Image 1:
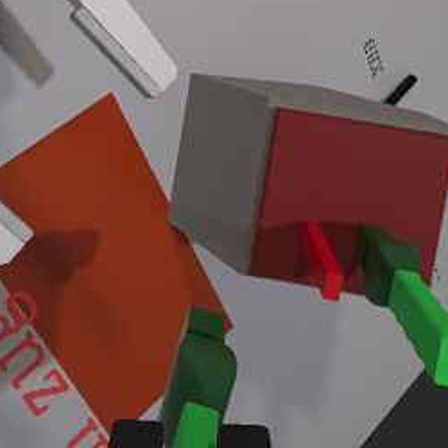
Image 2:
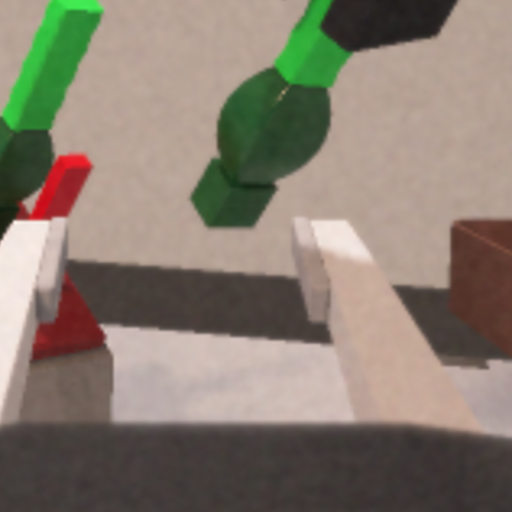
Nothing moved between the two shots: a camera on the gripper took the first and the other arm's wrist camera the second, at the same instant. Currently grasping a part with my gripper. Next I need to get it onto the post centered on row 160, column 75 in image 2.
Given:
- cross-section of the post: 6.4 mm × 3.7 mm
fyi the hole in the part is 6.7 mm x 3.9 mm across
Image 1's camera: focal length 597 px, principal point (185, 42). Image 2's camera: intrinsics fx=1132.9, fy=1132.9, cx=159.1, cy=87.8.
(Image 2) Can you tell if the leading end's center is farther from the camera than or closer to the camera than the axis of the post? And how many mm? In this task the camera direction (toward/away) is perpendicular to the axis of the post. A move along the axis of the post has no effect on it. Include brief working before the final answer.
Image 2: leading end at (221, 213), post at (75, 160)
Image 1: leading end at (200, 332), post at (333, 287)
Let g be the gap along the axis, d the offset away from image 2's camera, and s the offset to the right in image 2
s ≈ 29.0 mm
In image 2 it looks 2.6 mm out along the axis: 0.82 g + 0.57 d - 0.04 s = 2.6
In image 1 it looks -1.4 mm out along the axis: 0.44 g + 0.89 d + 0.13 s = -1.4
Solving: g = 13.1 mm, d = -12.3 mm
Answer: closer, 12.3 mm

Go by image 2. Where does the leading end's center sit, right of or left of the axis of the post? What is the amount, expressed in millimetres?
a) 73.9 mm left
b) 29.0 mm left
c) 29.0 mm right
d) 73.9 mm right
c

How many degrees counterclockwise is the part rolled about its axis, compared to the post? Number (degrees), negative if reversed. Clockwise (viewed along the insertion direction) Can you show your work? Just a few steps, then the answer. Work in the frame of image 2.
Across its leading end, its midline runs from (211, 198) to (231, 229)
Matched to the post, that would run from (209, 198) to (233, 229)
So it's rolled about 7° clockwise
Answer: -7
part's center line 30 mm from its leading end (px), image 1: (195, 425)
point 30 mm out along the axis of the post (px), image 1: (364, 358)
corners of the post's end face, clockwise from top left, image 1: (327, 272), (343, 275), (338, 301), (323, 299)
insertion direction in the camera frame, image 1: [0.05, -0.04, 1.00]
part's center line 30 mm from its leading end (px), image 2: (296, 85)
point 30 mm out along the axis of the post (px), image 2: (133, 39)
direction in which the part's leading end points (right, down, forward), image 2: [-0.40, 0.77, 0.49]
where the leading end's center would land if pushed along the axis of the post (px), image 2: (191, 264)
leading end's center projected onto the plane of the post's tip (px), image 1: (202, 304)

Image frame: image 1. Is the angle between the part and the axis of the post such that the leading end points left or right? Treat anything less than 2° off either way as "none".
none
